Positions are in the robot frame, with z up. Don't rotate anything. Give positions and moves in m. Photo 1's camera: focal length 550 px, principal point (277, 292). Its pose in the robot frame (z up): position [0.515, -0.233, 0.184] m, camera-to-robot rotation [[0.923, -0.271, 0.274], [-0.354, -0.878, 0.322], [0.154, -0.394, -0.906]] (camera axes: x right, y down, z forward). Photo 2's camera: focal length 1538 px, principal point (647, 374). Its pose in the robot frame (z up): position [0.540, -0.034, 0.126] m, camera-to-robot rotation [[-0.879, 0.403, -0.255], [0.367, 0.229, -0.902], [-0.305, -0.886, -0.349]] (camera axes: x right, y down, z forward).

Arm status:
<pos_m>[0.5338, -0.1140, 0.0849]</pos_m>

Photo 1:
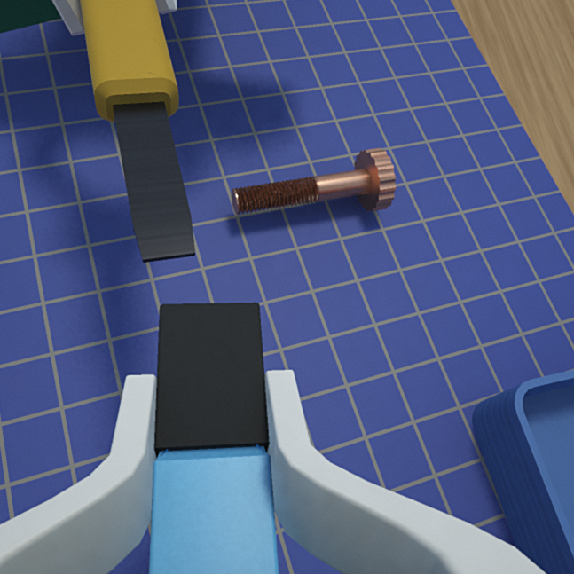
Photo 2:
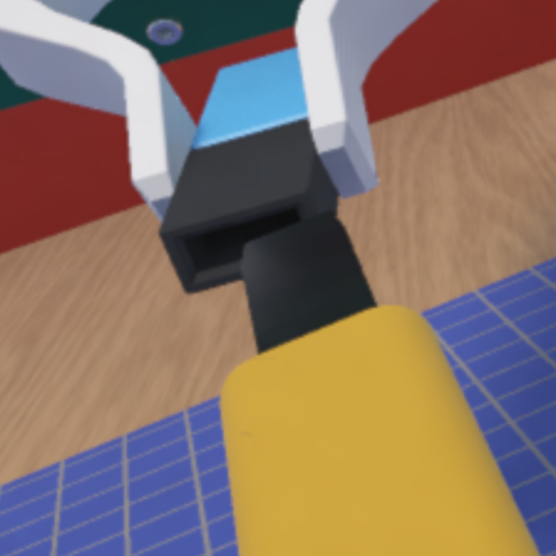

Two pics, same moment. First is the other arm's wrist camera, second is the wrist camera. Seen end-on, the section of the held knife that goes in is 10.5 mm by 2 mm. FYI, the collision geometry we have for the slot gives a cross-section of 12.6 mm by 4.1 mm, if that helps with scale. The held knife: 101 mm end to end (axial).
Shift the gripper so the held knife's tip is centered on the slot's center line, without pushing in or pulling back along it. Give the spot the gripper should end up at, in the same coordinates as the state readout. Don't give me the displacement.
[0.5404, -0.1166, 0.0817]
